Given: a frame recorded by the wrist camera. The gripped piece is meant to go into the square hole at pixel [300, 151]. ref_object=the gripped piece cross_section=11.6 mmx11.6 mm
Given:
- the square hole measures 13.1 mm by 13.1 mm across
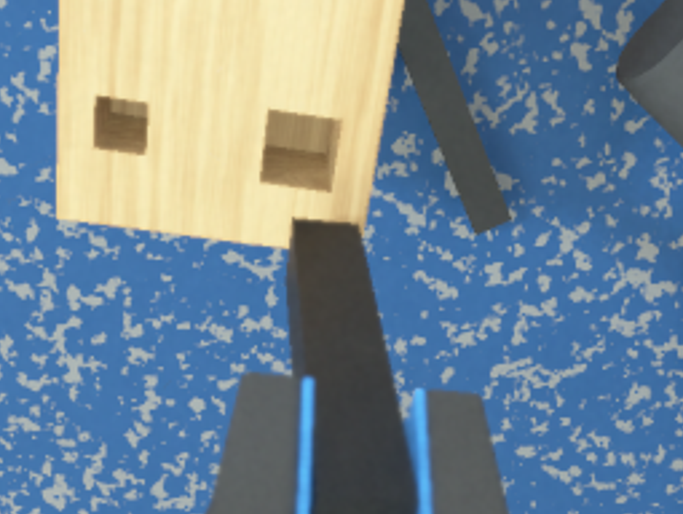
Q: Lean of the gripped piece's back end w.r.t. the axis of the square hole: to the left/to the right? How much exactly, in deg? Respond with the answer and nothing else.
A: 1 degree right

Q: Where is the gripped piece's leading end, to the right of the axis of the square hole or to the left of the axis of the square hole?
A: Right

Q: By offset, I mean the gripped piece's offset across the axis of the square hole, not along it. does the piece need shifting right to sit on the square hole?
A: no

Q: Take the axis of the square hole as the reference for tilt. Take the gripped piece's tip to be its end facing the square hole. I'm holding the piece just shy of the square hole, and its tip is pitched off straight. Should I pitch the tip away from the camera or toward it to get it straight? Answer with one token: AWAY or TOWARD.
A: AWAY

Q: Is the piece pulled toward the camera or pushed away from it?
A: pushed

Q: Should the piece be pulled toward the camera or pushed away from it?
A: pulled

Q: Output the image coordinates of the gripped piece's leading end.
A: (321, 252)

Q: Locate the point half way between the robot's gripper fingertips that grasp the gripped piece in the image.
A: (353, 435)

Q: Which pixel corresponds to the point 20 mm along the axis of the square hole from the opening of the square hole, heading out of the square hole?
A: (302, 187)

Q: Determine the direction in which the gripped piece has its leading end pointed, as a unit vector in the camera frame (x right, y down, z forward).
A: [-0.08, -0.57, 0.82]

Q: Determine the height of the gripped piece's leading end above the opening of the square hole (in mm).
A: 11.4

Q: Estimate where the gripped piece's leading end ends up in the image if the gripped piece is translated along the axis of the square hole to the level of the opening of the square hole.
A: (319, 229)
